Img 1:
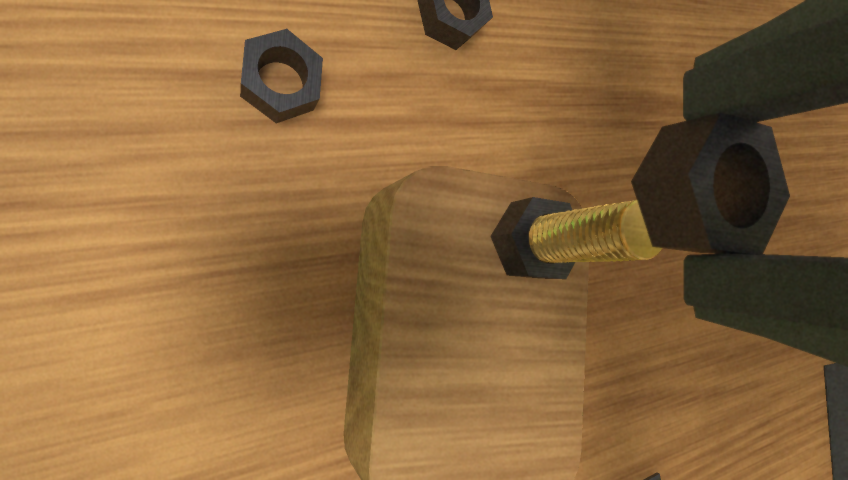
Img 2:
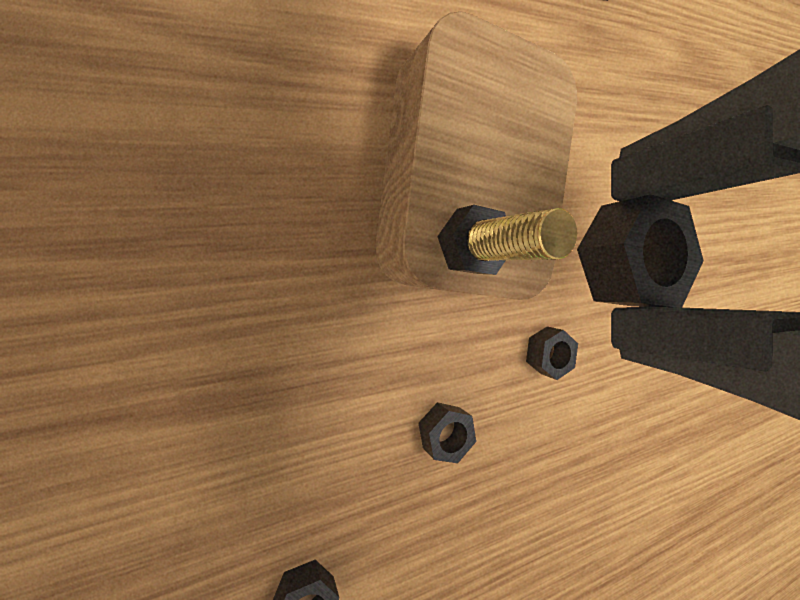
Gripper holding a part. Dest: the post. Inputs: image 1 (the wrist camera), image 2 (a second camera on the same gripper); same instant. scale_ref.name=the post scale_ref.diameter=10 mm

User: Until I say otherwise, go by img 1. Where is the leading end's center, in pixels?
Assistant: (680, 191)
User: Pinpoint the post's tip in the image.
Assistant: (645, 229)
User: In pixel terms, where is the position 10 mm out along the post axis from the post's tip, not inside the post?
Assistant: (704, 223)
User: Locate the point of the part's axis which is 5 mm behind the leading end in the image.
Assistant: (714, 188)
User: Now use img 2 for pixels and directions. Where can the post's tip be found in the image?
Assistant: (559, 233)
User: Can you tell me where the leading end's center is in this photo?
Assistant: (615, 257)
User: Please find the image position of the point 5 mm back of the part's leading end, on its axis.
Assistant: (643, 254)
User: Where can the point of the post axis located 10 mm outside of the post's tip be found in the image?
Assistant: (605, 229)
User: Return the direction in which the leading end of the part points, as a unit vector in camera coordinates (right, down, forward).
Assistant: [-0.39, -0.01, 0.92]
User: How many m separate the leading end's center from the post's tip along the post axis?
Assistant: 0.0093 m
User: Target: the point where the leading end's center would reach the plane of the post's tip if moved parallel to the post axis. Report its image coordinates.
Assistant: (572, 257)
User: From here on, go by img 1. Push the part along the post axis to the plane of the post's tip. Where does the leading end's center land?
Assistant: (626, 200)
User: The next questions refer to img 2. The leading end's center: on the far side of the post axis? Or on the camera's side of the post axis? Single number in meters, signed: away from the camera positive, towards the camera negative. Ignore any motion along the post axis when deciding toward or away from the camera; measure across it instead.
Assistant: 0.0032
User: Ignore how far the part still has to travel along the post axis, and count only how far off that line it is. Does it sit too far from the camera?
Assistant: Yes.
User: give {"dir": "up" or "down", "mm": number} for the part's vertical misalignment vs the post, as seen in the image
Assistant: {"dir": "down", "mm": 4.7}
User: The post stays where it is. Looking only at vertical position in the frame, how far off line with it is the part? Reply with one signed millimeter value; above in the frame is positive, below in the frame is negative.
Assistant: -4.7 mm
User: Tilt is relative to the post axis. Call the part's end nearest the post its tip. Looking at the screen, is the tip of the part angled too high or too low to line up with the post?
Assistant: Too low
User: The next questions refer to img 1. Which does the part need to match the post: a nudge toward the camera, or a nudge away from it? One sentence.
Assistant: It needs a nudge away from the camera.
